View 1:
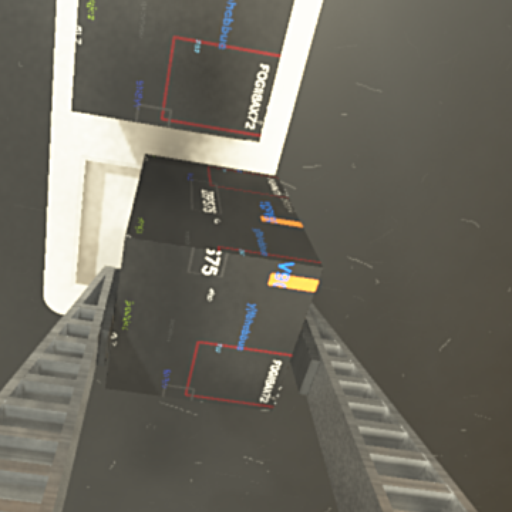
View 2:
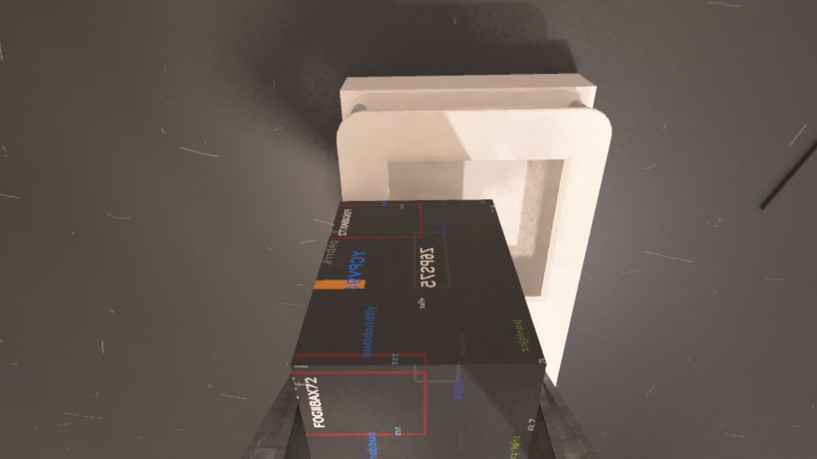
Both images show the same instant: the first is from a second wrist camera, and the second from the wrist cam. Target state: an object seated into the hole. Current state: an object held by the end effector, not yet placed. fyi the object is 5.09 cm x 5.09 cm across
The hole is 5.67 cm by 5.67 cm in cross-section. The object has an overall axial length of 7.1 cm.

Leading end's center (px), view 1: (199, 224)
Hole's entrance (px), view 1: (148, 237)
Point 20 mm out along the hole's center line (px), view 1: (144, 261)
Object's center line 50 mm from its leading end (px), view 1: (203, 291)
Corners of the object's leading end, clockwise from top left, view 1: (144, 153), (277, 175), (246, 287), (128, 269)
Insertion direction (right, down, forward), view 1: [0.03, -0.48, 0.88]
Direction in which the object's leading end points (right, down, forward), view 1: [0.03, -0.48, 0.88]
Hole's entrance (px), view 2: (471, 236)
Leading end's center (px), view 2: (416, 262)
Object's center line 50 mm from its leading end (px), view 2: (417, 370)
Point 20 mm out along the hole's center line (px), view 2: (478, 270)
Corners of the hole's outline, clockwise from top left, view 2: (387, 162), (564, 160), (540, 298), (393, 299)
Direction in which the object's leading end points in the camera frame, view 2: [0.01, -0.52, 0.86]
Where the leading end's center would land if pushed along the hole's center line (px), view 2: (416, 260)
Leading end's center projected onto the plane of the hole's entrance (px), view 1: (198, 223)

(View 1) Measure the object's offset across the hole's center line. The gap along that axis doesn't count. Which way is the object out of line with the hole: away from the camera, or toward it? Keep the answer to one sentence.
It is out of line toward the camera.

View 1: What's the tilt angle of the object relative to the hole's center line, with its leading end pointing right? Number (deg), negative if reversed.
0

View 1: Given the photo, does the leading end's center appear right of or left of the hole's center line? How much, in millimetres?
Right, 20.3 mm

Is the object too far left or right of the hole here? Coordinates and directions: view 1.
right

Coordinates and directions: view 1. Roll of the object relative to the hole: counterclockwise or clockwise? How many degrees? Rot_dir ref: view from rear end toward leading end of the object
0 degrees

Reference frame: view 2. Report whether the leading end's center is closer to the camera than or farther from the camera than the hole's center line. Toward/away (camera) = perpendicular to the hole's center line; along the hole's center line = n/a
Farther

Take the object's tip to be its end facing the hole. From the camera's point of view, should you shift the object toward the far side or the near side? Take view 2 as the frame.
The near side
